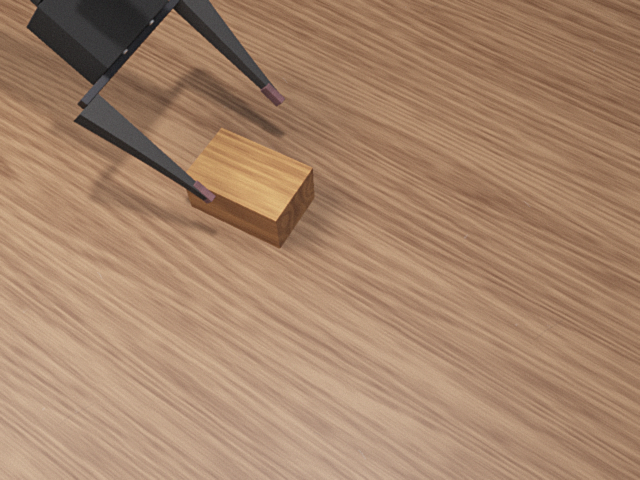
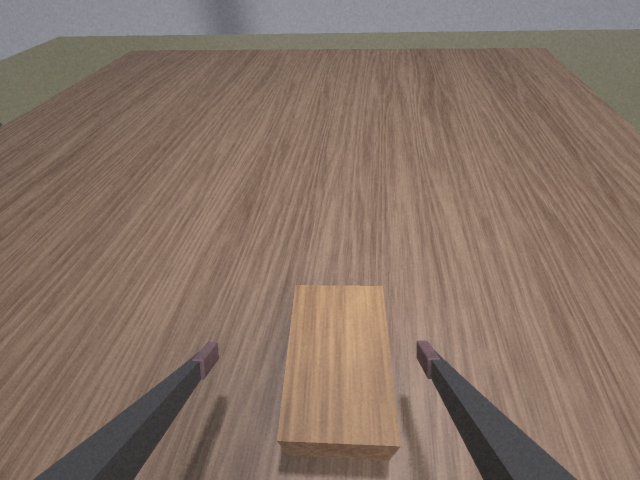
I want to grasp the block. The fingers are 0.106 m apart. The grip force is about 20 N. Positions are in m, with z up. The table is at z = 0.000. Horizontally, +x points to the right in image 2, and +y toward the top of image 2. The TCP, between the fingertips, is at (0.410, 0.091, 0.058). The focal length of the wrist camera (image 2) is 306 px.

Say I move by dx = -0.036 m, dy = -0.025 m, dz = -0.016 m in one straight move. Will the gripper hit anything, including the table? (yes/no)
yes

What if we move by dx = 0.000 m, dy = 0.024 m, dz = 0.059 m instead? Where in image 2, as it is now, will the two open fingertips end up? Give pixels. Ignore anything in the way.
(193, 246) and (429, 241)

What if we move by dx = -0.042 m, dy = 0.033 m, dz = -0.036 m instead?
(184, 327) and (334, 325)
